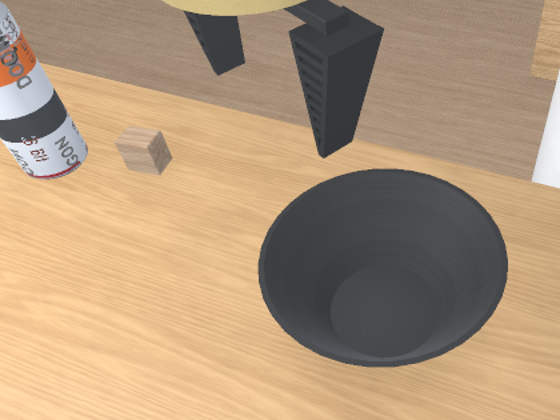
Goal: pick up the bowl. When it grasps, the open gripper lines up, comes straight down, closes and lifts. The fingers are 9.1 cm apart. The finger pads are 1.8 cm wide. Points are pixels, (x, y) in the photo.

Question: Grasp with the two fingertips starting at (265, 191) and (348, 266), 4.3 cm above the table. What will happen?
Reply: It swings in the fingers, since they grip too far from its center of mass.
